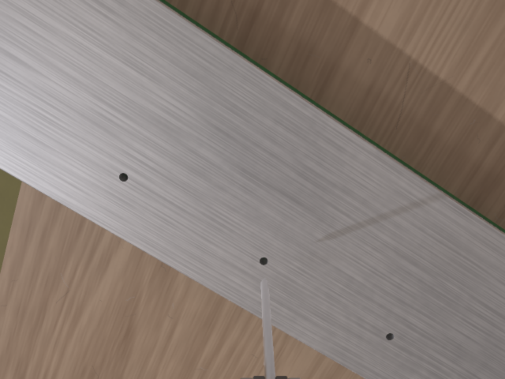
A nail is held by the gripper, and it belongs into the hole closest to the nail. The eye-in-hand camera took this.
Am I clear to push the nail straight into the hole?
Yes. It's lined up and straight, so slide it straight in.

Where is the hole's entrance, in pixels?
(263, 261)

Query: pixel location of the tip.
(264, 277)

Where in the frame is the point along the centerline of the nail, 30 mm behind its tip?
(268, 341)

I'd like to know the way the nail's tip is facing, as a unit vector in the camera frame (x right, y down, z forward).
[0.00, -0.28, 0.96]

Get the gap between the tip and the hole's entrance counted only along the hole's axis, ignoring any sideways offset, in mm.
11.0 mm

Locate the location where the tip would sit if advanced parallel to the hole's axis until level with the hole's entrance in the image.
(263, 261)

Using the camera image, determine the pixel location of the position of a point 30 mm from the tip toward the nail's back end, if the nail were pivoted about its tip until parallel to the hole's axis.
(267, 341)
